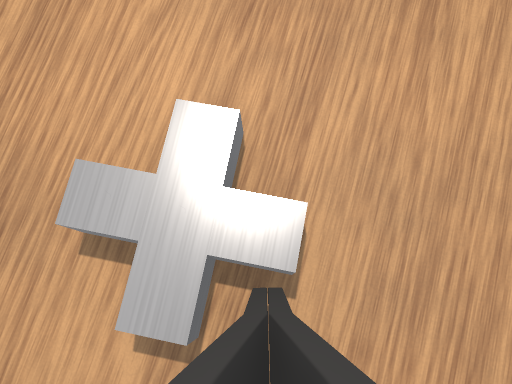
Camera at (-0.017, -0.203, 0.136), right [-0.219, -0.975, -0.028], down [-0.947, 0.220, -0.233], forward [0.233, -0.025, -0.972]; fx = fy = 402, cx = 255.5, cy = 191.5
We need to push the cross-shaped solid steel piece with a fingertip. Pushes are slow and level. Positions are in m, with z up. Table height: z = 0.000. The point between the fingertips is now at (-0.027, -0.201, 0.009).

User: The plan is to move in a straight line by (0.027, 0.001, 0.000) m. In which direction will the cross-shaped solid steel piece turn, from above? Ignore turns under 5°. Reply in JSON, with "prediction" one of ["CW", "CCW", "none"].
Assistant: {"prediction": "CCW"}

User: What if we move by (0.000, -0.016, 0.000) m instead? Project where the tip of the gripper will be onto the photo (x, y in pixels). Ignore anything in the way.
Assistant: (320, 311)
